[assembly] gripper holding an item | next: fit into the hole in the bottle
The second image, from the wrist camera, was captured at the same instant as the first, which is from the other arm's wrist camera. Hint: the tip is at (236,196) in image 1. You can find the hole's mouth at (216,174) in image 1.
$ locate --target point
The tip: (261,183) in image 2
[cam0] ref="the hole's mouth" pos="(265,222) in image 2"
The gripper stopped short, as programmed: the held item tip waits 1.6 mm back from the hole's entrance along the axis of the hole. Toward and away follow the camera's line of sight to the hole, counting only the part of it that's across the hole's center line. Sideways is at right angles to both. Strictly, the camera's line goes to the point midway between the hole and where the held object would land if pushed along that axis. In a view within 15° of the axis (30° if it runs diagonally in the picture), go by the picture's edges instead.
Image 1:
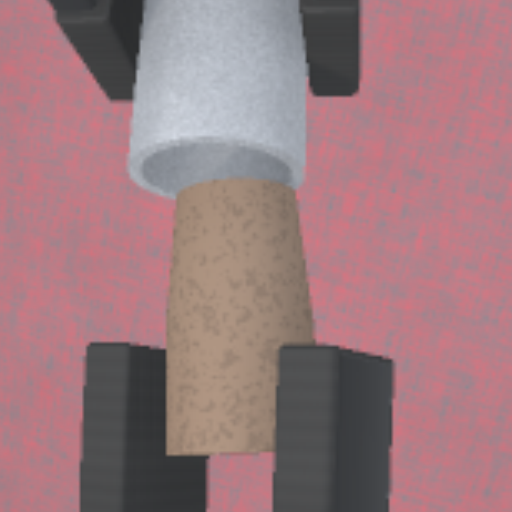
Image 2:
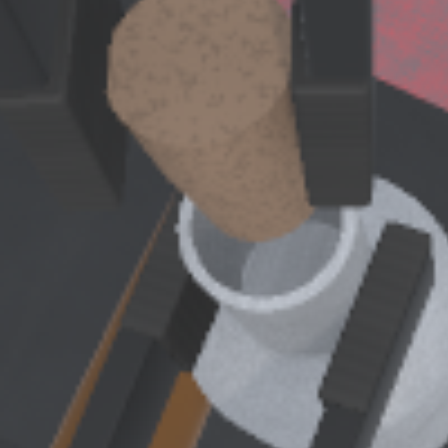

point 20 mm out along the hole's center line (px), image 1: (210,314)
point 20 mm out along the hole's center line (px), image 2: (237,178)
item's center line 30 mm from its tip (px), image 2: (210,82)
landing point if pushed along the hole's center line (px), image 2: (263,186)
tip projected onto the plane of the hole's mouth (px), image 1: (236,186)
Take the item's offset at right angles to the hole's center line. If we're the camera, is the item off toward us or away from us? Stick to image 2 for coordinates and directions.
away from us
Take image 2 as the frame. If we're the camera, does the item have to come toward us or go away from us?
toward us
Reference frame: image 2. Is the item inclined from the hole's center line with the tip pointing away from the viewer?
no
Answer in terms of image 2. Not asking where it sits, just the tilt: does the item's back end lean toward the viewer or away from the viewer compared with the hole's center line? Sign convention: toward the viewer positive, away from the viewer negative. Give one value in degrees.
-5
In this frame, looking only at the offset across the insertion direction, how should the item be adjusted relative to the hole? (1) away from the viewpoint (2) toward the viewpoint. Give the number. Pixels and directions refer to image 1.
2
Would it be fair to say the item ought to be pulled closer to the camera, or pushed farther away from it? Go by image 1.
pulled
